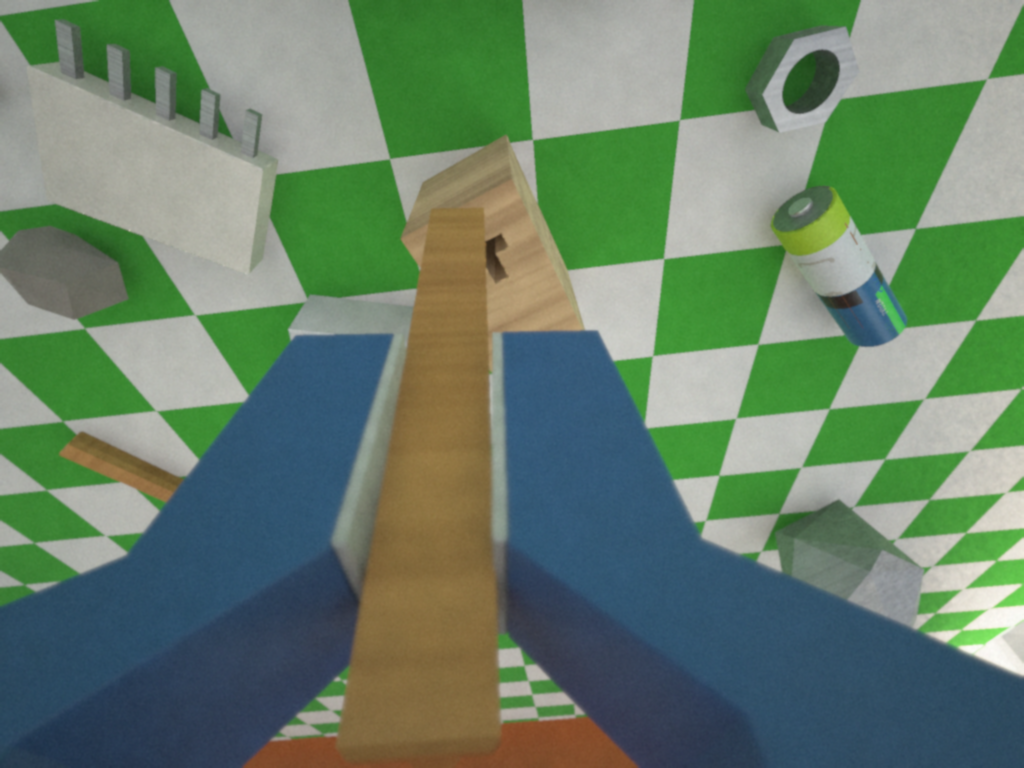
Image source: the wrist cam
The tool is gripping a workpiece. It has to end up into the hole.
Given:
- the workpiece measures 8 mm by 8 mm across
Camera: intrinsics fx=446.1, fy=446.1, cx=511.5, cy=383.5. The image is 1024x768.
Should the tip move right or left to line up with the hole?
right
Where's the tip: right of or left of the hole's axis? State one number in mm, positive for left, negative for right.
6
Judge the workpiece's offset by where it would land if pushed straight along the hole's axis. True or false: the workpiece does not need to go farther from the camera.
False
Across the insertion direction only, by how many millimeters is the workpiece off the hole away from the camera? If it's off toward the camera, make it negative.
-9 mm
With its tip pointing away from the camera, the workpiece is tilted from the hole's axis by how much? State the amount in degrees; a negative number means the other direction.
-3.6
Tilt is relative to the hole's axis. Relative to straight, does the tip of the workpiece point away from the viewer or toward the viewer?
toward
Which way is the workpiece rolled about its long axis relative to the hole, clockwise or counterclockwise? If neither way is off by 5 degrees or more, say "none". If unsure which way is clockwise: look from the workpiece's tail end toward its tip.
clockwise
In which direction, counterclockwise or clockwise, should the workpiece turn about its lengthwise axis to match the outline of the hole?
counterclockwise
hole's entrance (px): (491, 262)
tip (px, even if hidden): (459, 231)
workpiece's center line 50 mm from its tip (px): (442, 520)
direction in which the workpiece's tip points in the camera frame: [-0.06, -0.69, 0.72]
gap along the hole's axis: 9 mm
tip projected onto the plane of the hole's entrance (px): (462, 211)
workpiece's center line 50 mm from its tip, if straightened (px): (422, 496)
